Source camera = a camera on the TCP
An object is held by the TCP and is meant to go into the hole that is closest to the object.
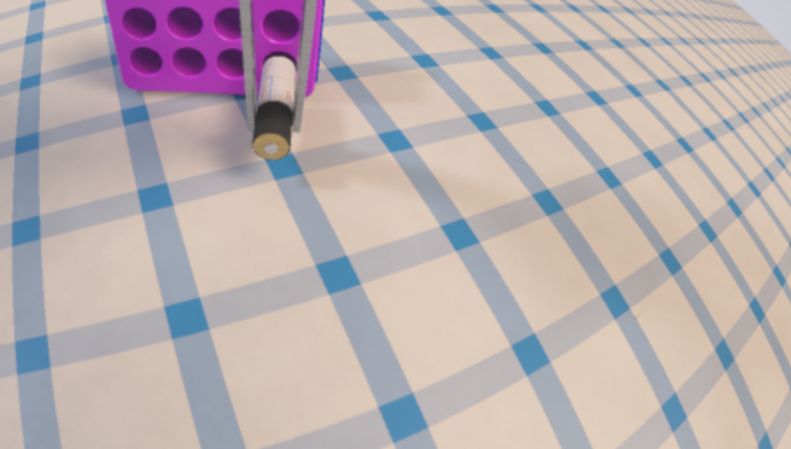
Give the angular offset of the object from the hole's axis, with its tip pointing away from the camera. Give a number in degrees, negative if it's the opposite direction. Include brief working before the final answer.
If it were straight, the object would be seen about 34° from end-on
It's seen about 34° from end-on
Its tail end leans 34 - 34 = 0°
So: 0

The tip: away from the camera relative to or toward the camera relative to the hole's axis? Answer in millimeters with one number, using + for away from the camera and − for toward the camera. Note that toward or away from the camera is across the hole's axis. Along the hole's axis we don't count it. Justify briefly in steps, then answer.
Tip at [279, 69], hole at [279, 67]
Gap along the axis ≈ 4.9 mm
Pushed straight in, it lands at [279, 63]
Its miss has a component of 3.6 px toward the camera
Scale that way ≈ 1.82 px/mm
Offset = 3.6 / 1.82 = 2.0 mm
So: -2.0

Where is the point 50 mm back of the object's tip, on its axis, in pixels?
[271, 147]

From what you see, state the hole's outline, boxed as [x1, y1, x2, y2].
[262, 52, 297, 81]

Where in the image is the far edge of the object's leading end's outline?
[277, 82]

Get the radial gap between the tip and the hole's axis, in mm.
2.0 mm
